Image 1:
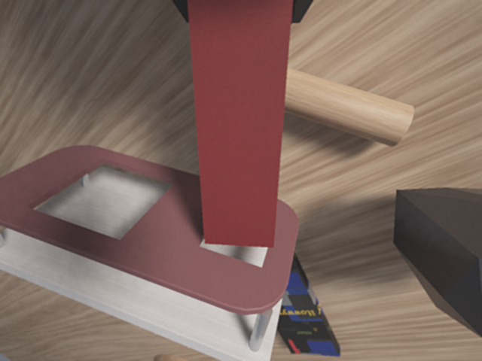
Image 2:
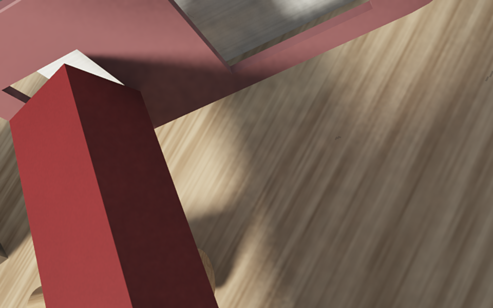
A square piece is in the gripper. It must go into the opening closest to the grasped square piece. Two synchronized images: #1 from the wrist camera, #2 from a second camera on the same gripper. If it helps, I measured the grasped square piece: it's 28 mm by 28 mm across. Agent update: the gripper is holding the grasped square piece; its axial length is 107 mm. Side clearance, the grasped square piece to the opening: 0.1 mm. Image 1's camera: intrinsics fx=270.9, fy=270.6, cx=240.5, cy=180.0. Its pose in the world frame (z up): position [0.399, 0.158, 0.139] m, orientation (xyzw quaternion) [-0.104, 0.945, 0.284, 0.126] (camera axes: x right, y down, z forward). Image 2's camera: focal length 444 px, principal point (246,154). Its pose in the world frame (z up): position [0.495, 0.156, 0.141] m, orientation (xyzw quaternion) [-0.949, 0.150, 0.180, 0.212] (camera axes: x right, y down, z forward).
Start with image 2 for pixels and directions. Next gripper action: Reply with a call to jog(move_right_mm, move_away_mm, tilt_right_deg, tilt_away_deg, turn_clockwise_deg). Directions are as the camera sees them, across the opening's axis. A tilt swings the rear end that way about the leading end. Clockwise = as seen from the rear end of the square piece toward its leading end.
jog(-0.8, -1.3, -10, 2, 12)

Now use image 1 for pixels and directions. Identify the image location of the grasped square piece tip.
(241,225)

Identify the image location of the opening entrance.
(239,233)

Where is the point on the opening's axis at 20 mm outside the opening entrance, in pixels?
(244,198)

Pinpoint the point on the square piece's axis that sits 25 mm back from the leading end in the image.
(241,175)

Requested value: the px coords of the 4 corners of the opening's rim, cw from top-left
(221,206), (275,222), (261,267), (197,245)

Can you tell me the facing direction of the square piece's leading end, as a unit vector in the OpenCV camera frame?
[-0.01, 0.89, 0.45]

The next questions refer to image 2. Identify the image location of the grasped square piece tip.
(77,105)

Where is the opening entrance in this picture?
(74,93)

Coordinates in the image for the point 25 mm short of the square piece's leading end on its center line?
(96,173)

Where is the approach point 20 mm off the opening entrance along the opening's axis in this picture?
(76,148)

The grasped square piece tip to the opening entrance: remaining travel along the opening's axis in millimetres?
3.7 mm

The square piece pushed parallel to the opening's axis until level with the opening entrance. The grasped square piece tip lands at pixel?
(77,96)

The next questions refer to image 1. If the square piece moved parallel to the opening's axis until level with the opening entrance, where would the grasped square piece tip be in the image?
(240,231)
